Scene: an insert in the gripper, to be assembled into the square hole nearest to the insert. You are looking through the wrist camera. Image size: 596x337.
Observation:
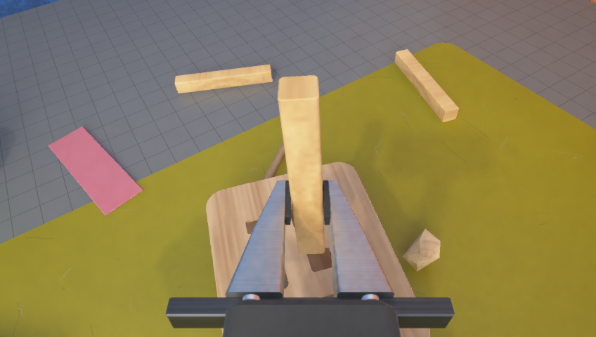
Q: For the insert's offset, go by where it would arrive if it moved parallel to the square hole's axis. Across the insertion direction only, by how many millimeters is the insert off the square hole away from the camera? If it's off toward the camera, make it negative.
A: -7 mm

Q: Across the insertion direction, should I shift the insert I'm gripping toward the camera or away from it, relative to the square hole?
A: I should shift it away from the camera.

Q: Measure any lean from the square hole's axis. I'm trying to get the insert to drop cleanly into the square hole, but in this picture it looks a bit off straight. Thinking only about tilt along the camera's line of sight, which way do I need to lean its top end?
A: Toward the camera

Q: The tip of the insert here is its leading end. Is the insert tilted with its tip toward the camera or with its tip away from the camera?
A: It's tilted 3° with its tip toward the camera.

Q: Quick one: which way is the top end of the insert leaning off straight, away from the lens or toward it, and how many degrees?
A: Away from the lens, 3°

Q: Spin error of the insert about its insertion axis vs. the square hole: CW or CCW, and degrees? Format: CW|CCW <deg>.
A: CW 14

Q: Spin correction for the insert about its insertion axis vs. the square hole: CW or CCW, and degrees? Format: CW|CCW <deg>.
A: CCW 14

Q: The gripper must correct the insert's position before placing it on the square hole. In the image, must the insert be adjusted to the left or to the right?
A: To the right

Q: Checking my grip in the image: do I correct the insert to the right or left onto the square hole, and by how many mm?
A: Right, 4 mm

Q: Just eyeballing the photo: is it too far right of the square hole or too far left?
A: It's too far left.
